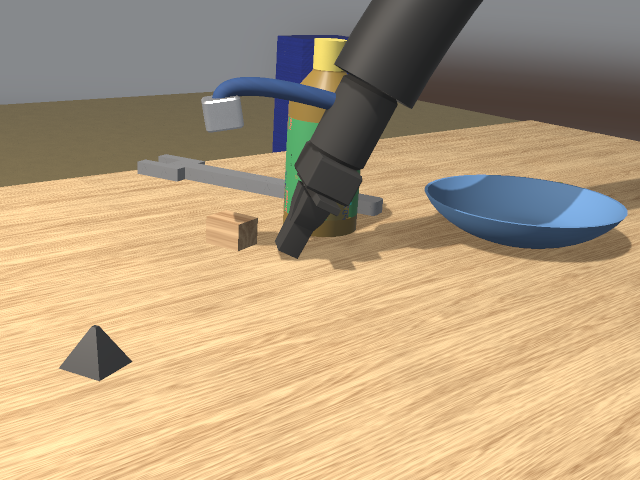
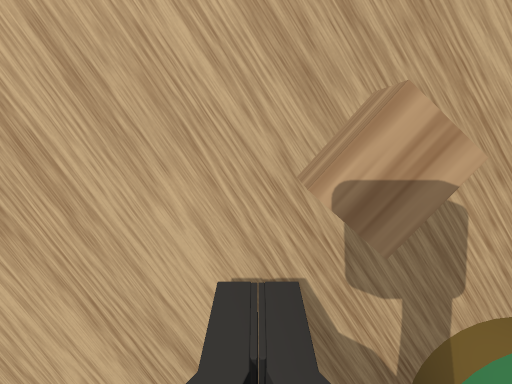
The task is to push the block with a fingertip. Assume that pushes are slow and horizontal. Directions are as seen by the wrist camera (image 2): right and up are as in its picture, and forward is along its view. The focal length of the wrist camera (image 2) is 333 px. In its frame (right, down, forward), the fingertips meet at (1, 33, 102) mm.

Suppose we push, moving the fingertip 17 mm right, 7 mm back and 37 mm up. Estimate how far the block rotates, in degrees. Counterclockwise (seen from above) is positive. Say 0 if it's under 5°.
-20

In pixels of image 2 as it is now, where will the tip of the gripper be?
(317, 180)
